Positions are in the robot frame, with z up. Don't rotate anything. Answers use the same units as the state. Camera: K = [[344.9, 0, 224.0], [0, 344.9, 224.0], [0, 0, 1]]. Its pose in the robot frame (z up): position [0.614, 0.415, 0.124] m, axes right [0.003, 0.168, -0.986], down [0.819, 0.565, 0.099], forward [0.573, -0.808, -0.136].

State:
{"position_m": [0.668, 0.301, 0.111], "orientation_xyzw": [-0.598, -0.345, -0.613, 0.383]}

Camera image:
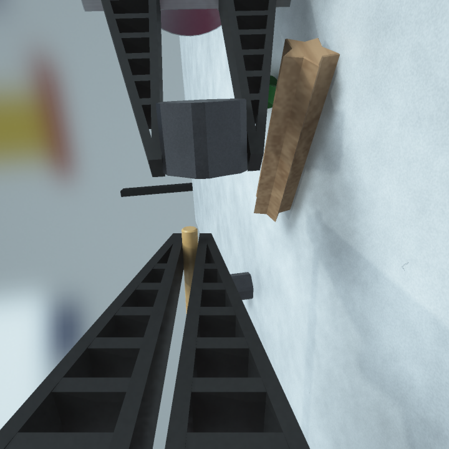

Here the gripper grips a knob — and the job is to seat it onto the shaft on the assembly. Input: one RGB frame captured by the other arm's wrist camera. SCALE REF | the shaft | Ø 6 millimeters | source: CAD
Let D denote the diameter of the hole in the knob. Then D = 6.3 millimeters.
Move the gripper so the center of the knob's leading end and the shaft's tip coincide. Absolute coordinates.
[0.686, 0.313, 0.119]

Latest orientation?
[-0.598, -0.345, -0.613, 0.383]
